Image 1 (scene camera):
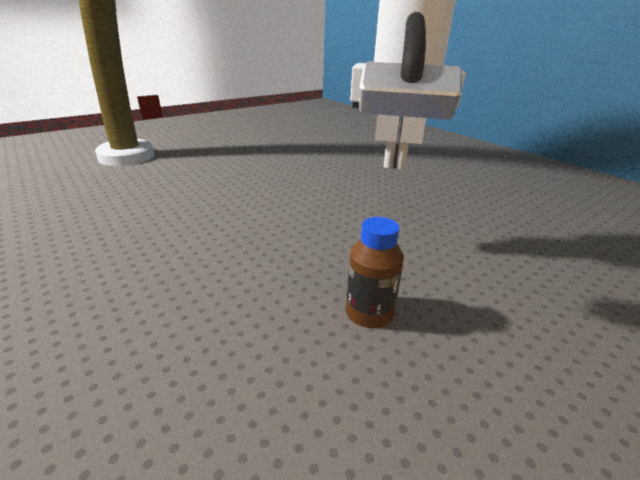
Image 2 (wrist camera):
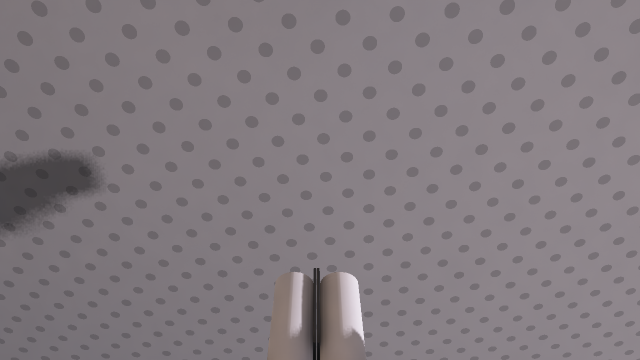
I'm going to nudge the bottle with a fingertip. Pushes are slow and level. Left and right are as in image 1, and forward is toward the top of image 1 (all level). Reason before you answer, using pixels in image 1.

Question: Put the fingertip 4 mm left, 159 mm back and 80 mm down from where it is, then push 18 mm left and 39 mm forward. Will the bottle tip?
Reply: Center of mass: (374, 276)
Path: (411, 345) to (380, 308)
The push is 15 mm up, and the edge of the base is 21 mm past the center of mass.
Tipping takes table friction over about 1.4, and most tables have less.
Answer: No.
